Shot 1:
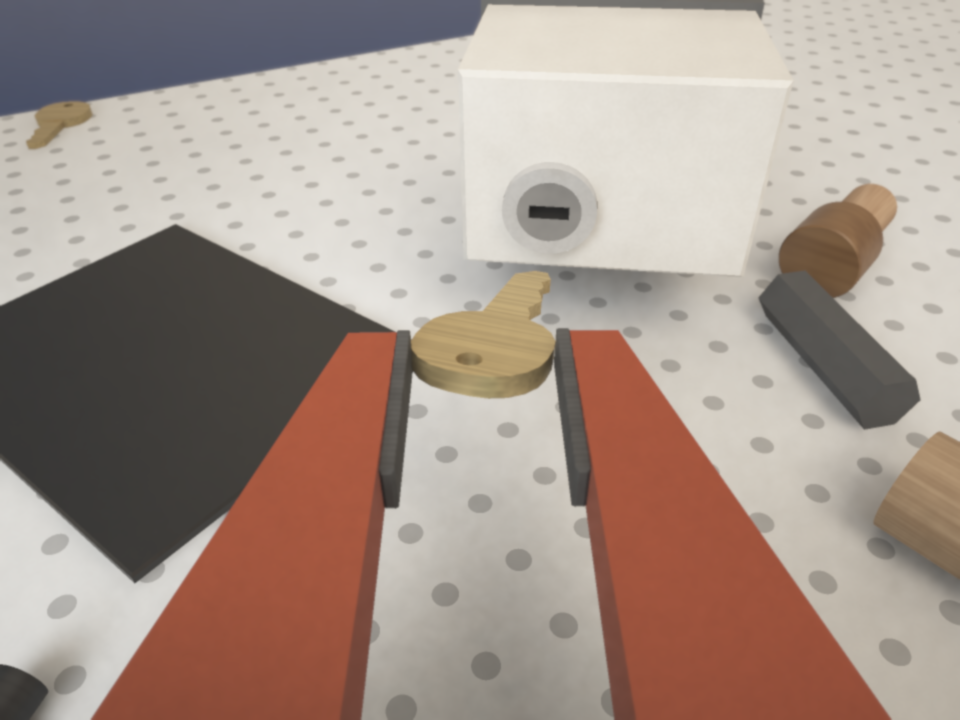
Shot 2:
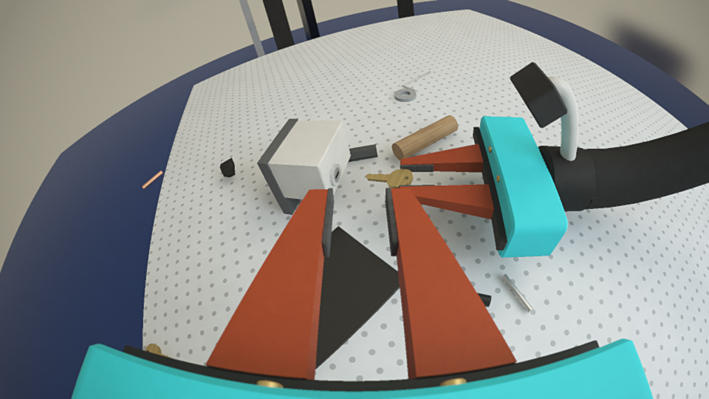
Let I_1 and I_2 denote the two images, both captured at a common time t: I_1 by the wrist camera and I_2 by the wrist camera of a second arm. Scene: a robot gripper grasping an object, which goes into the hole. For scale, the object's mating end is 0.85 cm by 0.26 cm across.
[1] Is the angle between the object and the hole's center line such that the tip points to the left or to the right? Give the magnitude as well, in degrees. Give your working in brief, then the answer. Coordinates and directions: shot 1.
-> Tip at [540, 278]
30 mm back along its center line: [489, 343]
If it were straight, that would be at [527, 380]
The difference has a component of 41.9 px to the left
At about 6.28 px/mm, that's 41.9 / 6.28 = 6.7 mm
Its tail end leans asin(6.7 / 30) = 13° that way, so its tip points to the right
=> Right, 13 deg
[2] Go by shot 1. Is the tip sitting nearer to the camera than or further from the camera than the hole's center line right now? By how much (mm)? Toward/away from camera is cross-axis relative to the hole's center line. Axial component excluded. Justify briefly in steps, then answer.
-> Shot 1: tip at [540, 278], hole at [548, 212]
Shot 2: tip at [366, 176], hole at [337, 175]
Let g be the gap along the axis, d the offset away from shot 1's camera, and s the offset to the right in shot 1
s ≈ 0.0 mm
In shot 1 it looks 12.4 mm out along the axis: 0.48 g + 0.88 d = 12.4
In shot 2 it looks 26.4 mm out along the axis: 0.93 g + 0.25 d + 0.27 s = 26.4
Solving: g = 28.8 mm, d = -1.6 mm
=> Nearer, 1.6 mm
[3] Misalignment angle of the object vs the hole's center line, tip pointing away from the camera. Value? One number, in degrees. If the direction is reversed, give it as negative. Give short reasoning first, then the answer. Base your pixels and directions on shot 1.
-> Tip at [540, 278]
30 mm back along its center line: [489, 343]
If it were straight, that would be at [527, 380]
The difference has a component of 27.1 px nearer to the camera
At about 4.81 px/mm, that's 27.1 / 4.81 = 5.6 mm
Its tail end leans asin(5.6 / 30) = 11° that way, so its tip points further from the camera
=> 11
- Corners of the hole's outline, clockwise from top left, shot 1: [528, 205], [569, 207], [568, 220], [528, 217]
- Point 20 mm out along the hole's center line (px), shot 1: [542, 260]
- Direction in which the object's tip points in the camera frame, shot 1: [0.34, -0.43, 0.84]
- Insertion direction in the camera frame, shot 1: [0.13, -0.63, 0.76]
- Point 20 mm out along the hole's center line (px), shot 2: [357, 176]
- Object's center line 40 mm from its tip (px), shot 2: [407, 179]
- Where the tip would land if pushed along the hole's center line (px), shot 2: [336, 173]
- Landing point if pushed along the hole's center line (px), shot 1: [549, 206]
